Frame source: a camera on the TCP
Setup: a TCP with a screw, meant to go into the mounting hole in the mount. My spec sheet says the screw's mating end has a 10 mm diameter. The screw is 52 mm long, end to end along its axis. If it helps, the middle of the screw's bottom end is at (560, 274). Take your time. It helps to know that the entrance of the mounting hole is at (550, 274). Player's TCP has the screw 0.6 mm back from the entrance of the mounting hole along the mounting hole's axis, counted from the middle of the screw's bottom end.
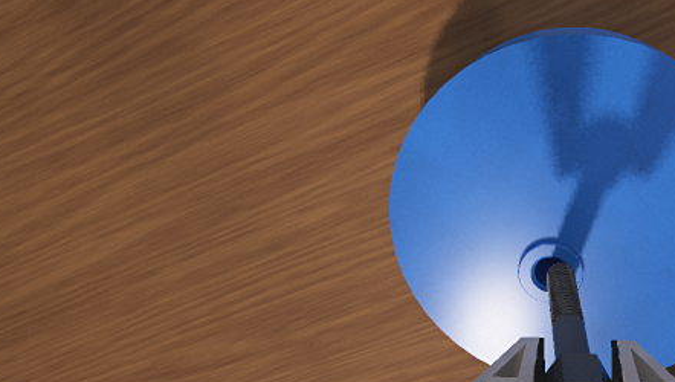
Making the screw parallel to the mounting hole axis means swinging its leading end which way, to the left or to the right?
right
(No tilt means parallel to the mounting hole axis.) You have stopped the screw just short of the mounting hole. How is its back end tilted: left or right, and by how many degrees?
Right, 5.3°
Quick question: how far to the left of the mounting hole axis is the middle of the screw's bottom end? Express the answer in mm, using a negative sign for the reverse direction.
-3.4
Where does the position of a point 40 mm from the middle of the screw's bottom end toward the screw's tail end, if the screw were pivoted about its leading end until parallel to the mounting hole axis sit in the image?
(560, 365)
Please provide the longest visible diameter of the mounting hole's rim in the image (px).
33 px
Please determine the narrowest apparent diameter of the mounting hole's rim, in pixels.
30 px
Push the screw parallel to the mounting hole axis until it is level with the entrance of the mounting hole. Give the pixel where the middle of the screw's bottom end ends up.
(560, 273)
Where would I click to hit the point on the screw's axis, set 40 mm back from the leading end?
(574, 370)
